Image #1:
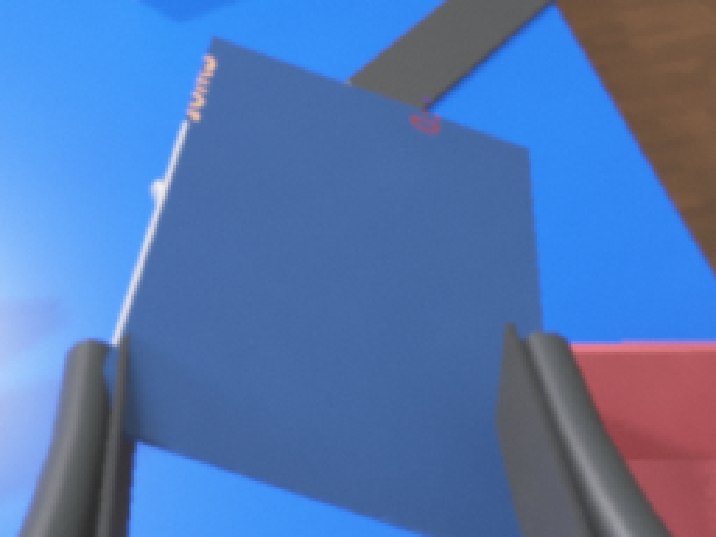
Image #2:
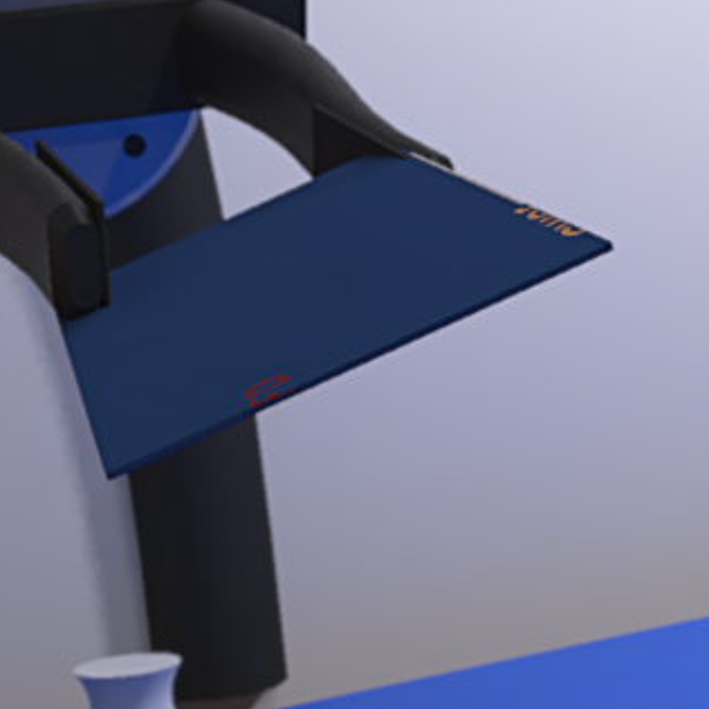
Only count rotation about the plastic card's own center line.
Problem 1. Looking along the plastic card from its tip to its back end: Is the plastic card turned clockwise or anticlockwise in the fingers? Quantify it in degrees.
Anticlockwise, 18 deg

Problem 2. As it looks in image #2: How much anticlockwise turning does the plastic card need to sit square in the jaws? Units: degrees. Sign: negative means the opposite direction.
-18

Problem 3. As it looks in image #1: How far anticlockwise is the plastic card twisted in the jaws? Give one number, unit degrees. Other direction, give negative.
-18
